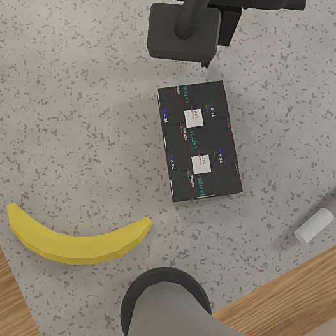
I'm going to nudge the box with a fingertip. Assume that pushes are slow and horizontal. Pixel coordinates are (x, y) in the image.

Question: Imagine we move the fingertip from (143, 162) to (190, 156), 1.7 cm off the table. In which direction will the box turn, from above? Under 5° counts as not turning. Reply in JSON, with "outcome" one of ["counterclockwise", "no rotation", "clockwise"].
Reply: {"outcome": "counterclockwise"}

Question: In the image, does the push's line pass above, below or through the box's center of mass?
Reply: Below it

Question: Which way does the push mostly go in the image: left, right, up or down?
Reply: right
